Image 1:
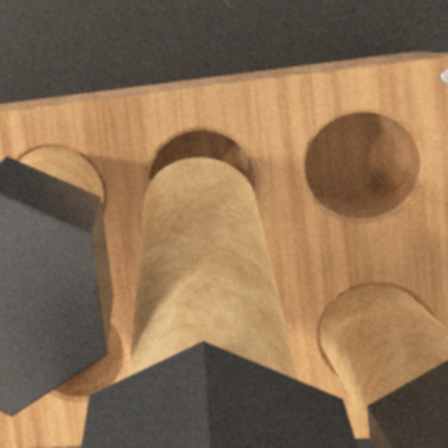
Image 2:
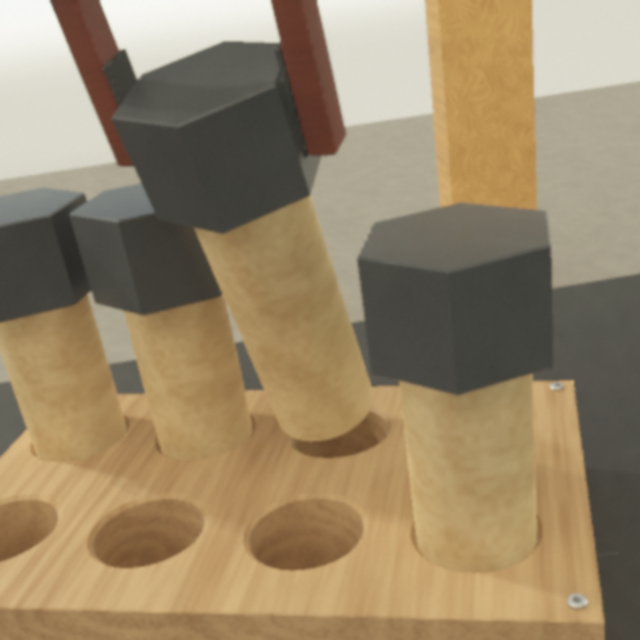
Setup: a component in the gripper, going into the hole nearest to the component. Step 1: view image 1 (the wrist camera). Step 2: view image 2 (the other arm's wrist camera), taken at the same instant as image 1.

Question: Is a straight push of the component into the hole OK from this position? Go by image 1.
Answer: No. Swing the component's back end 2.6 deg right and 15.6 deg up in the image, pivoting on its leading end. Move the component 1.7 mm right and 4.4 mm up in the image. Then guide it straight in.
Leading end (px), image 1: (199, 206)
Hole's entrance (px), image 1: (201, 182)
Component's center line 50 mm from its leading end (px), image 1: (207, 327)
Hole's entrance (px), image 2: (339, 429)
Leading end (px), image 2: (325, 404)
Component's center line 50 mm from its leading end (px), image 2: (277, 277)
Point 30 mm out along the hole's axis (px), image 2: (326, 346)
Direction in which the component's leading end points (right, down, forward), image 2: [0.24, 0.72, 0.66]
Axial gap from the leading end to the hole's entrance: 11.7 mm
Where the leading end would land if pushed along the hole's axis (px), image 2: (330, 436)
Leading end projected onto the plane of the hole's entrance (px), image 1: (195, 196)

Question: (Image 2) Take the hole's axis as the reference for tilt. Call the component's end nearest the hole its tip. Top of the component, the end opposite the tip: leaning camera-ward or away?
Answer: Camera-ward
